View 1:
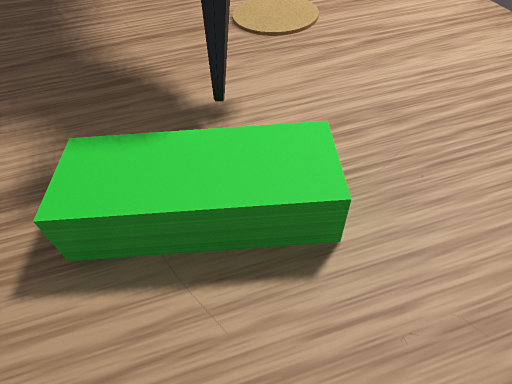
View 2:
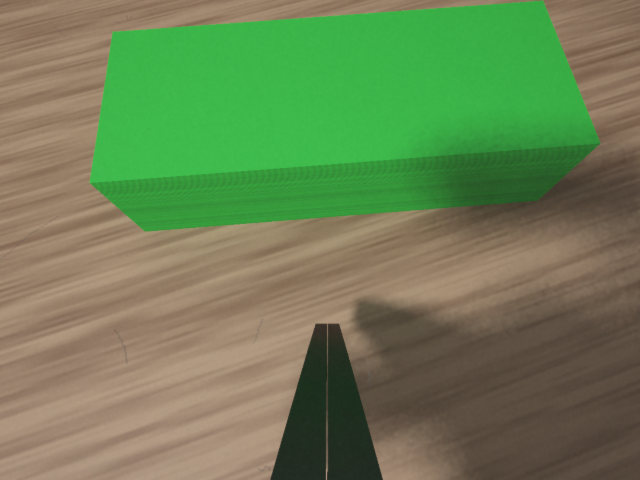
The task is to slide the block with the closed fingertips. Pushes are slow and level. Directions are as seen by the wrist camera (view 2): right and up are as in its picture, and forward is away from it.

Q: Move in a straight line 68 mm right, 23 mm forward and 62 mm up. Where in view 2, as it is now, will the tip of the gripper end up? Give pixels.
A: [517, 142]

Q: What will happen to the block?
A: It slides, and turns counterclockwise by about 10° (seen from above).

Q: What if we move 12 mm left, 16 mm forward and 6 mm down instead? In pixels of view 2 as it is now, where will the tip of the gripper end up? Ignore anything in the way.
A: [292, 338]
